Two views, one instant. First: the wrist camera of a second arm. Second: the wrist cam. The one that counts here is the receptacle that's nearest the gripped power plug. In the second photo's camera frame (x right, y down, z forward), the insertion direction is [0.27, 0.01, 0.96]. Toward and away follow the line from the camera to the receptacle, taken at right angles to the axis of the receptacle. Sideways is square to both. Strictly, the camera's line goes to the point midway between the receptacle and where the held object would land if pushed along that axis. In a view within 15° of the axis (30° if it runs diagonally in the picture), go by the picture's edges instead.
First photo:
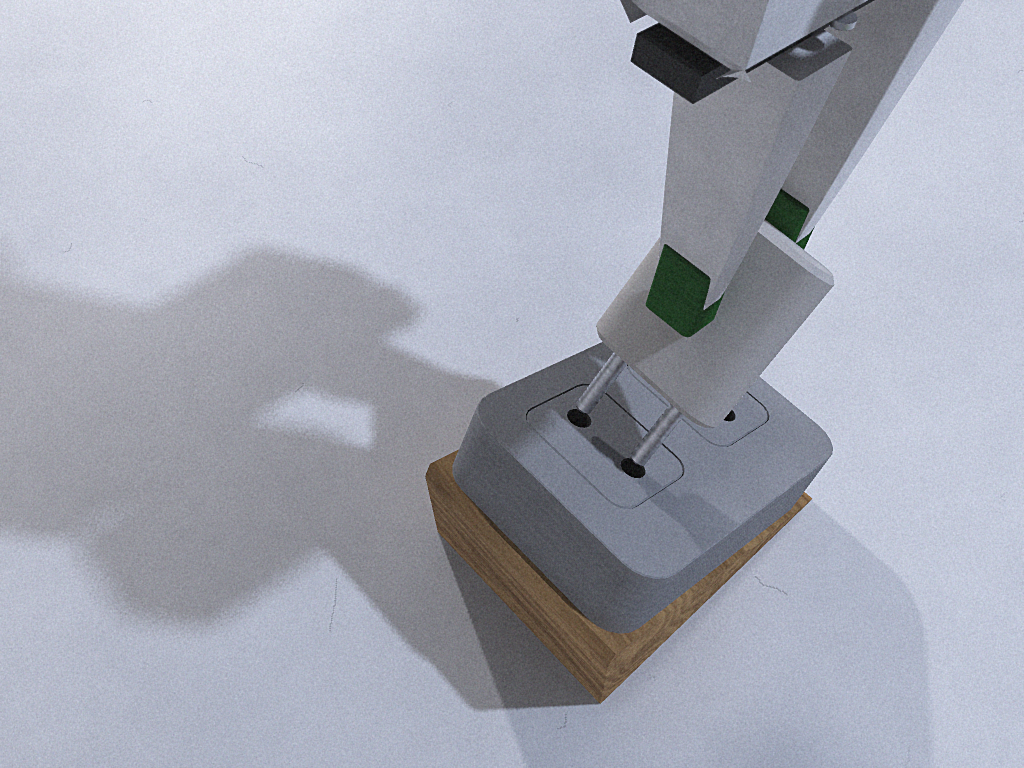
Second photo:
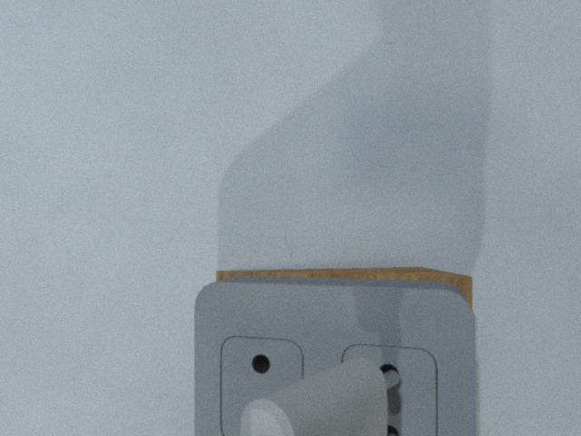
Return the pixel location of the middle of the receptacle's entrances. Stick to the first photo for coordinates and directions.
(605, 442)
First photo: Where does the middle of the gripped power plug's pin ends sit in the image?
(608, 435)
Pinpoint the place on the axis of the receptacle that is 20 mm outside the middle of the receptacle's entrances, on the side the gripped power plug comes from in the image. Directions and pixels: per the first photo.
(636, 385)
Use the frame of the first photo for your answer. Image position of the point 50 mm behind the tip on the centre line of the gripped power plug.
(734, 272)
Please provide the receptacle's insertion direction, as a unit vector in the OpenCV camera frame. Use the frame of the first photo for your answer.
[-0.31, 0.71, 0.64]
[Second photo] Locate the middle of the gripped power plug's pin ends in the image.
(393, 408)
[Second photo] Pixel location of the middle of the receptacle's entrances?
(388, 404)
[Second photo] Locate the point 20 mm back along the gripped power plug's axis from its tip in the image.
(362, 430)
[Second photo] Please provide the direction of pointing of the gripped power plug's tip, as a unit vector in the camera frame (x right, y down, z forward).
[0.59, 0.03, 0.81]
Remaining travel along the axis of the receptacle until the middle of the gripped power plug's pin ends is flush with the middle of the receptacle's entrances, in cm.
0.42 cm
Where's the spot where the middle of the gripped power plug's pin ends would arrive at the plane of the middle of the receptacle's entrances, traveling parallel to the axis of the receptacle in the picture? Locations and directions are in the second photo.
(394, 403)
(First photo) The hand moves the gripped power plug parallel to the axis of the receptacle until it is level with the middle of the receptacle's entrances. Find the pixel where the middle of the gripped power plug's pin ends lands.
(602, 446)
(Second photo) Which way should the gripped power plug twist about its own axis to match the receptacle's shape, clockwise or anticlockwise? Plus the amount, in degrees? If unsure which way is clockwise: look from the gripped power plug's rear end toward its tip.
clockwise, 1 deg
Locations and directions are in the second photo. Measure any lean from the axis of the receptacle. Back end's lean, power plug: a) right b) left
b
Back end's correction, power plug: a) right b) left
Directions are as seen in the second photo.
a
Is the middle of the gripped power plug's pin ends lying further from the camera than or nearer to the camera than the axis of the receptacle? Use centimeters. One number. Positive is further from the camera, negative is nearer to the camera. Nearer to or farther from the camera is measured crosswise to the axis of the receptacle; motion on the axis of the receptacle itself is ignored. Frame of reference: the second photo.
-0.07
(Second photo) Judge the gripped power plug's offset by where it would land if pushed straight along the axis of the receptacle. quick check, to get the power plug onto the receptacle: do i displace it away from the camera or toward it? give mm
away from the camera, 0.7 mm
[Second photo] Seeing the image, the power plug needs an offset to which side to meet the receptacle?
The left
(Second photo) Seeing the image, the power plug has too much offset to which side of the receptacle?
The right
